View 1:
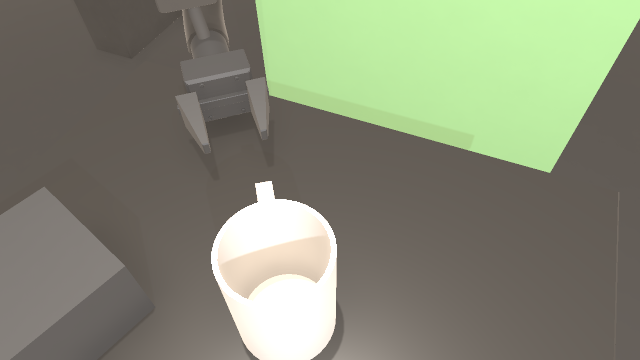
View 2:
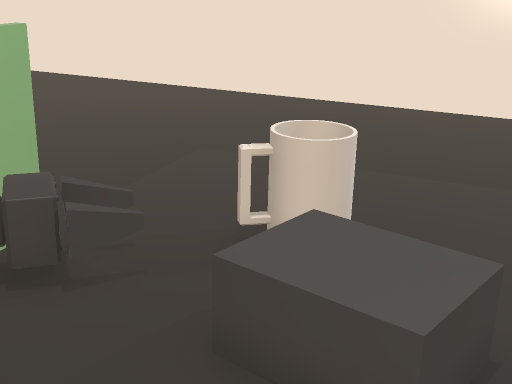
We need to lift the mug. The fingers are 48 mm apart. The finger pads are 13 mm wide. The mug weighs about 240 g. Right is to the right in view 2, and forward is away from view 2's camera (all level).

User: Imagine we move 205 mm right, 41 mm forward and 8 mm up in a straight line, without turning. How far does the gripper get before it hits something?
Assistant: About 93 mm
